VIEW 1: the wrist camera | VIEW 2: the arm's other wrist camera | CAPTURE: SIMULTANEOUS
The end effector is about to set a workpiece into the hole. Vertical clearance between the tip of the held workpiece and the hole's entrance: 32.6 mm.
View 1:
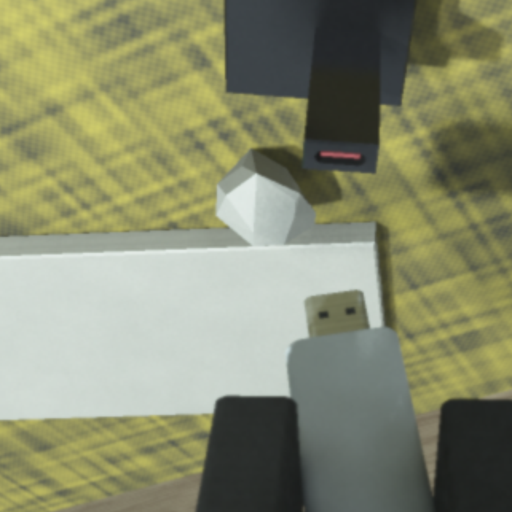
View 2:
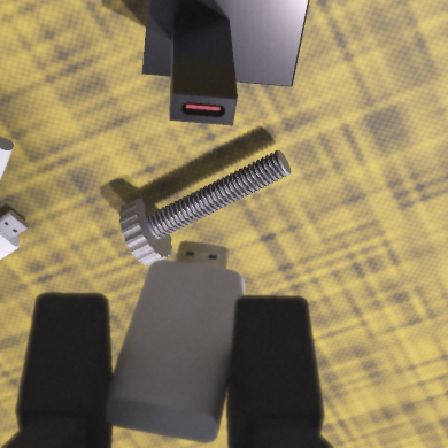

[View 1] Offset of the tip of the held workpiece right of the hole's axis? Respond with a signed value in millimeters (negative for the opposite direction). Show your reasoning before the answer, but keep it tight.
Tip at (333, 296), hole at (340, 158)
Gap along the axis ≈ 32.6 mm
Pushed straight in, it lands at (342, 137)
Its miss has a component of 0.9 px right
Scale that way ≈ 5.99 px/mm
Offset = 0.9 / 5.99 = 0.2 mm
Final answer: 0.2
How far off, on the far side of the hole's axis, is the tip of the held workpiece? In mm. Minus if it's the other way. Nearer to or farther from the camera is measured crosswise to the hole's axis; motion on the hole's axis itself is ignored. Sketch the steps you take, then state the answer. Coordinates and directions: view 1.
View 1: tip at (333, 296), hole at (340, 158)
View 2: tip at (204, 248), hole at (203, 109)
Let g be the gap along the axis, d the offset away from view 1's camera, and s the offset to the right in view 1
s ≈ 0.1 mm
In view 1 it looks 19.1 mm out along the axis: 0.69 g + 0.72 d = 19.1
In view 2 it looks 22.5 mm out along the axis: 0.57 g - 0.82 d - 0.09 s = 22.5
Solving: g = 32.6 mm, d = -4.8 mm
Final answer: -4.8
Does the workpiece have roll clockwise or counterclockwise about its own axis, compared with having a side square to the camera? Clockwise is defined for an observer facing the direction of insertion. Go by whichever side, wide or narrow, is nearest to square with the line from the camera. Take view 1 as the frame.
clockwise
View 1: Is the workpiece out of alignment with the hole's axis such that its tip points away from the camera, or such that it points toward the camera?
toward
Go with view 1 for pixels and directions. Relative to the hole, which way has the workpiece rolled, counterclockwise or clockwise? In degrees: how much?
5° counterclockwise
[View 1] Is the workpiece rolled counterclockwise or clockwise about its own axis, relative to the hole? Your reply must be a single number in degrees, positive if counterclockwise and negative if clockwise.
5
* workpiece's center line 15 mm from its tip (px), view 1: (350, 398)
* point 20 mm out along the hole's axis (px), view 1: (335, 249)
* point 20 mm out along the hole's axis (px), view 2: (205, 175)
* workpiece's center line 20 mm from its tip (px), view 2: (181, 338)
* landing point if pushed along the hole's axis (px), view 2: (200, 130)
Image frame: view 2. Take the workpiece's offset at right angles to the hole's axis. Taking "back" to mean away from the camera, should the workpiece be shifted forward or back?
forward
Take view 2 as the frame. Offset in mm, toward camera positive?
-4.8 mm
